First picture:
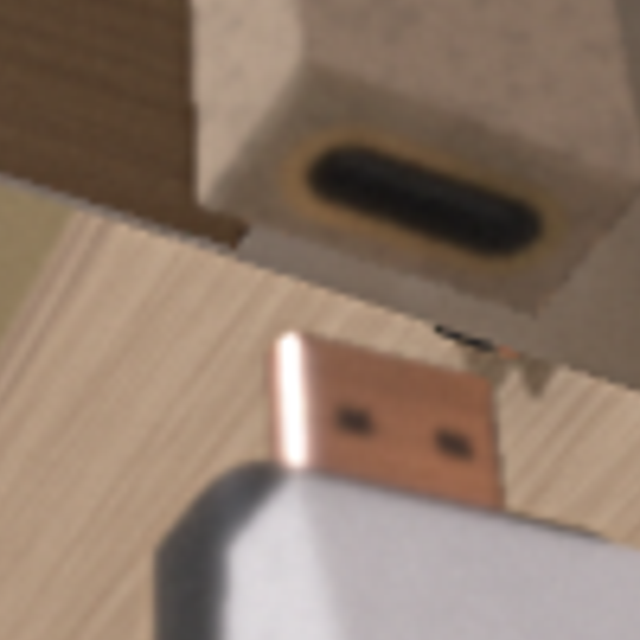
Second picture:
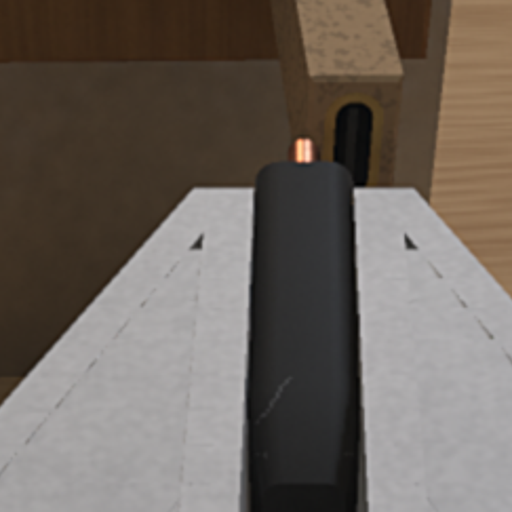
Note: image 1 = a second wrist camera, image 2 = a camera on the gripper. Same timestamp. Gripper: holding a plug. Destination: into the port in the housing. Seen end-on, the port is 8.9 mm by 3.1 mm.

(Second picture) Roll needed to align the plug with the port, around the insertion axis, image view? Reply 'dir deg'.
cw 3

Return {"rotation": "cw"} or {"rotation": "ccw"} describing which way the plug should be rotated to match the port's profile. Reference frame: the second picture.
{"rotation": "cw"}

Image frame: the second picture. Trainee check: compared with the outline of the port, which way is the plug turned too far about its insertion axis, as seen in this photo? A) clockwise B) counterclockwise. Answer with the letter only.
B

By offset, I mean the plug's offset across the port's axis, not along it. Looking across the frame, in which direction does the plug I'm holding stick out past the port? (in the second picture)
To the left.

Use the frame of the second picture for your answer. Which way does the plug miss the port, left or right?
left

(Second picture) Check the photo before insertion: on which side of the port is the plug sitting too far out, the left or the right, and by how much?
The left, 4 mm

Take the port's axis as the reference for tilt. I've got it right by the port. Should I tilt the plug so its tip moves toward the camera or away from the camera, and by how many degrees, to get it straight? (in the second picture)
Tip away from the camera, 2°

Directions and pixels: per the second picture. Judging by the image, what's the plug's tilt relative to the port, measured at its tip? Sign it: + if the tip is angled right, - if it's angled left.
5°

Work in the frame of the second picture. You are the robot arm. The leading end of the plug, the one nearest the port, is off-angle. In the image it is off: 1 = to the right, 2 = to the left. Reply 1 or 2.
1

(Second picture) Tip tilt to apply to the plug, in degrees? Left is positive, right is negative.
+5°
